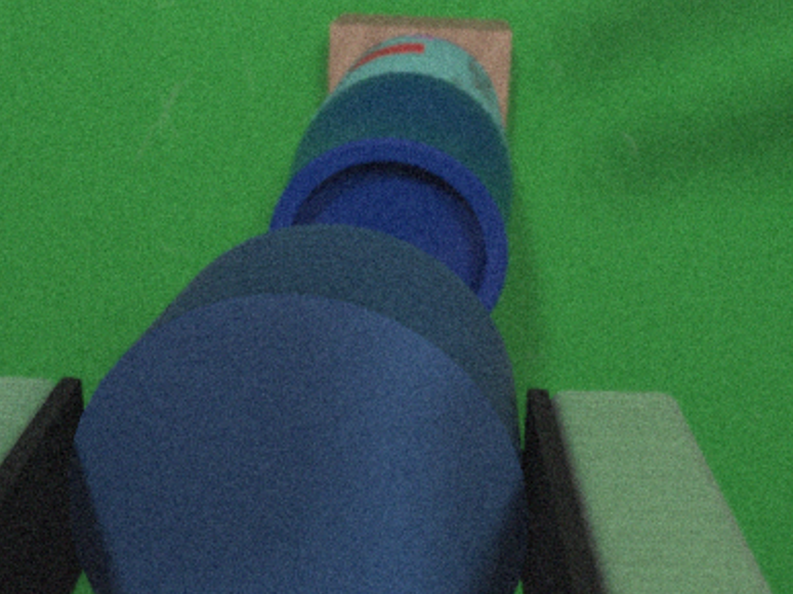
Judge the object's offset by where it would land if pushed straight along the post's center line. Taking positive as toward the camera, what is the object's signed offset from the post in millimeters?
-3 mm
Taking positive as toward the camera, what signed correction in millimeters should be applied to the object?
+3 mm
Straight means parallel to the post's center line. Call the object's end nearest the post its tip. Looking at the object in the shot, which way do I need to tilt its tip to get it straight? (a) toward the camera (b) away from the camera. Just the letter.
a
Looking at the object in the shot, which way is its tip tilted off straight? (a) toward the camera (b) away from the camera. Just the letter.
b
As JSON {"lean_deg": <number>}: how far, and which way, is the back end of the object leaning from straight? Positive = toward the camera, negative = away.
{"lean_deg": 3}
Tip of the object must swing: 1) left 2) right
1
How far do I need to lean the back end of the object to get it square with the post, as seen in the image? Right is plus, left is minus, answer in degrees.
2°
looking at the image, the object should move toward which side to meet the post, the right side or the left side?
the right side
